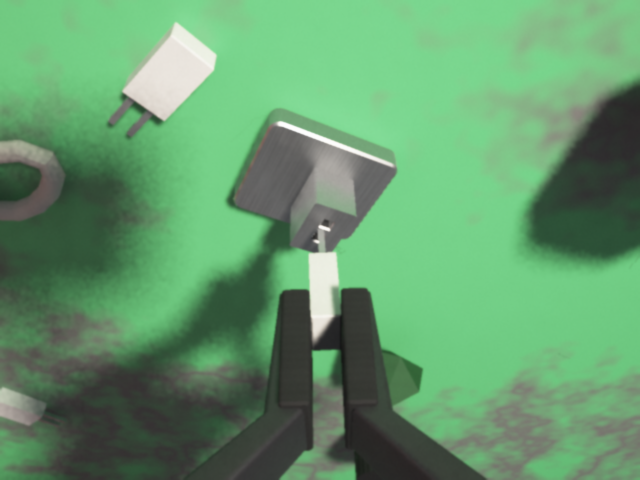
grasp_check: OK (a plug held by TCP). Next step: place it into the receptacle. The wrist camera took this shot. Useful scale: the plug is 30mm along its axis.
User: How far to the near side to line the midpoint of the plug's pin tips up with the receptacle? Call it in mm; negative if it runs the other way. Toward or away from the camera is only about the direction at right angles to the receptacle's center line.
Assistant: 1.1
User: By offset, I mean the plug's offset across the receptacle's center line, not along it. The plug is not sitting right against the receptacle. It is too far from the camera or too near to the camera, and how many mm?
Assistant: Too far from the camera, by 1.1 mm.
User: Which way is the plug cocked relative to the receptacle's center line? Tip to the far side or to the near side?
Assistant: far side
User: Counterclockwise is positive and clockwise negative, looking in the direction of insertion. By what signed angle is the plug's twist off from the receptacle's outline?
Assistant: +27°
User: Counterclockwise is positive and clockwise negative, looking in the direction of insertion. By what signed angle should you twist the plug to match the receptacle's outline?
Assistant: -27°
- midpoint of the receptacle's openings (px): (322, 231)
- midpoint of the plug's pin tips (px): (321, 239)
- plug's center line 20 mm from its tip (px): (324, 298)
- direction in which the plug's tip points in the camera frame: [-0.04, -0.65, 0.76]
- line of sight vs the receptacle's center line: 46°
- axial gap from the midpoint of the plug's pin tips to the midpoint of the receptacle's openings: 1.6 mm
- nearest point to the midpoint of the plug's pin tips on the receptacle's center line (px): (322, 236)
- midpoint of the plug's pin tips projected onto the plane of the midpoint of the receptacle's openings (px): (321, 234)
